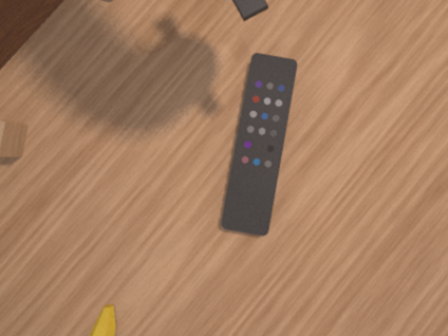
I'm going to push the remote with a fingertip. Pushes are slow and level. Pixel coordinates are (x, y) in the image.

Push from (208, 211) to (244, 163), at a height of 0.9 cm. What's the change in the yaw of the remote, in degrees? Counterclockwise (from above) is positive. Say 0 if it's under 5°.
13
